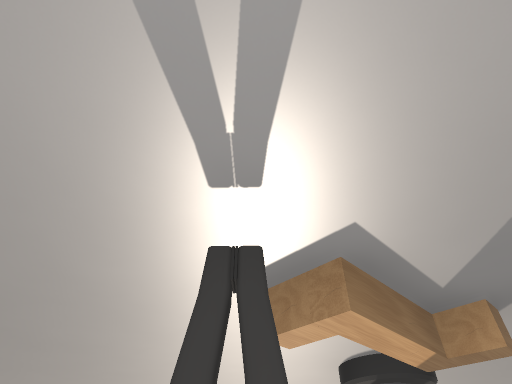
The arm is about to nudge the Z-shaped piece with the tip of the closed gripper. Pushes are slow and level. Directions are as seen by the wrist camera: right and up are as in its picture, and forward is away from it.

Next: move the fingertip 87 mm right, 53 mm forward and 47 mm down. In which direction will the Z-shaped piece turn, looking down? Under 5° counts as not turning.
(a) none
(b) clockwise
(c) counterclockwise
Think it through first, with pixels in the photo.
The push goes from (236, 254) to (395, 319).
In the photo, it goes mostly right.
The center of mass is at (390, 323). Projected to the push's height, it's at (393, 334).
The push's line passes above the center of mass.
Pushing right, above the center of mass, turns it clockwise.
Answer: b

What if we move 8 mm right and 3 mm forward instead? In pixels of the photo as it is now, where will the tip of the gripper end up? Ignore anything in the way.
(254, 252)

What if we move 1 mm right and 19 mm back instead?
(236, 264)
